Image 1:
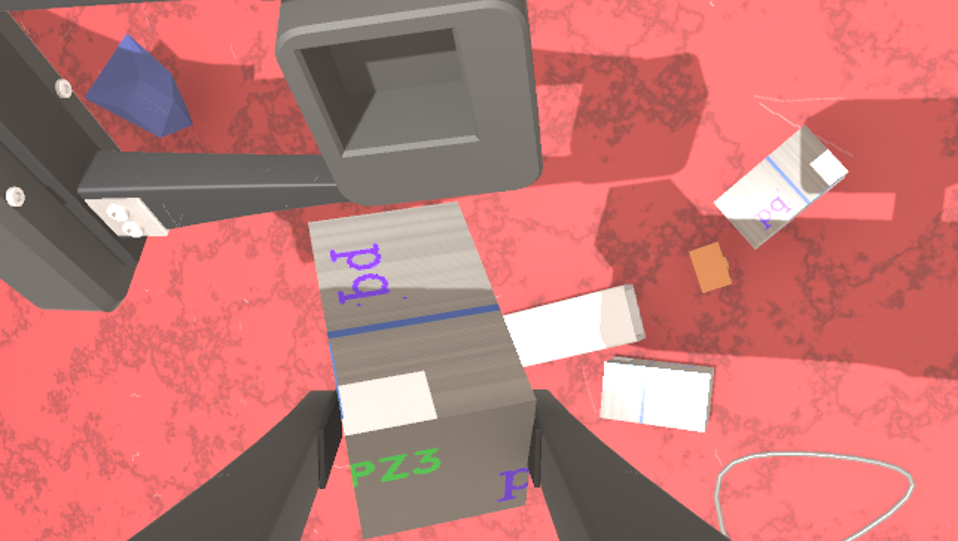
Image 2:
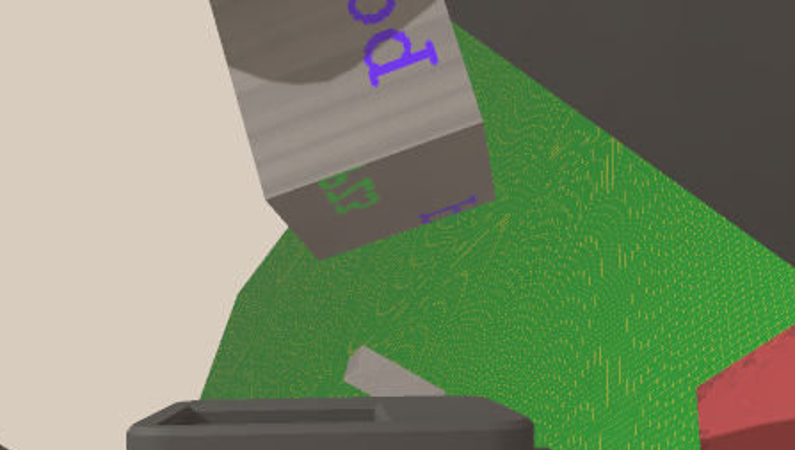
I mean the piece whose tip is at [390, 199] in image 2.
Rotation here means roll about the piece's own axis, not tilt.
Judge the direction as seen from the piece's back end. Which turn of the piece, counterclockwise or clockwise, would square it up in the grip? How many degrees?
clockwise, 2 degrees

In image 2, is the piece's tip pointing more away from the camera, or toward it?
toward
